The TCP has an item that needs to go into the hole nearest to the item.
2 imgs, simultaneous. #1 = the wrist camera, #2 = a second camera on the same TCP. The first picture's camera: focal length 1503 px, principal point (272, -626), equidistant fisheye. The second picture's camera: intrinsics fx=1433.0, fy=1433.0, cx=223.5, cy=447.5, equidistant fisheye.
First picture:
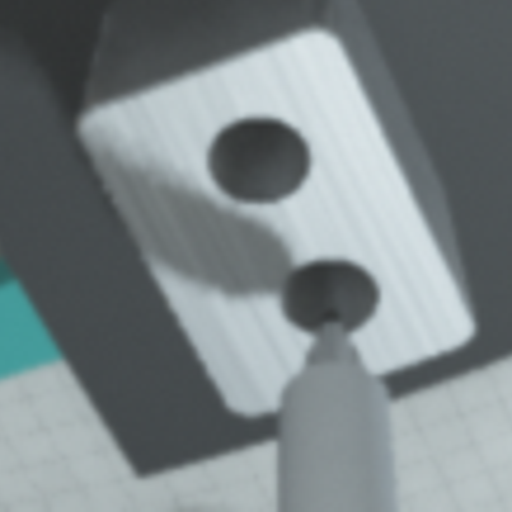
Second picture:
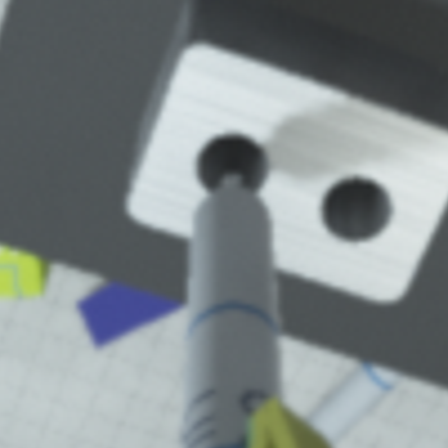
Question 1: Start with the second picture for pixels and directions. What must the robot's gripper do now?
It's lined up and straight, so guide it straight in.
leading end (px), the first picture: (331, 311)
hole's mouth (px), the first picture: (329, 298)
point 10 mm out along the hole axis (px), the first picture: (333, 342)
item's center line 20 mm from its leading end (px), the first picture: (334, 406)
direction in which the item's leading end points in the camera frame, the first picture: [0.02, 0.02, 1.00]
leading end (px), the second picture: (231, 174)
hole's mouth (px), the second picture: (232, 167)
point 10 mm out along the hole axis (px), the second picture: (231, 191)
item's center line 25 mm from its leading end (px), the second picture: (232, 238)
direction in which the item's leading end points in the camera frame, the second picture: [0.00, -0.55, 0.84]
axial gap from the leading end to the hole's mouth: 3 mm
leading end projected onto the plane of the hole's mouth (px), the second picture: (232, 167)
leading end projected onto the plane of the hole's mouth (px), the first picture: (330, 298)
